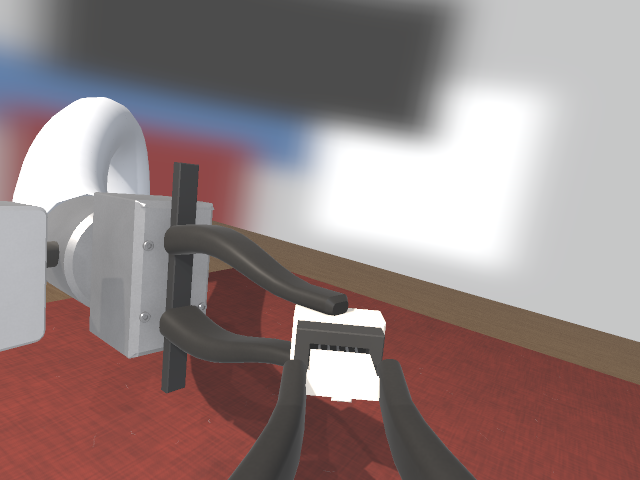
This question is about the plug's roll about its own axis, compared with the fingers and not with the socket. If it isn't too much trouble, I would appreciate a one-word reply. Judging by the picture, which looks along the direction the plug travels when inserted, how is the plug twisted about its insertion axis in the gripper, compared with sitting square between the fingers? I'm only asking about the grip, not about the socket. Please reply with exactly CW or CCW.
CW
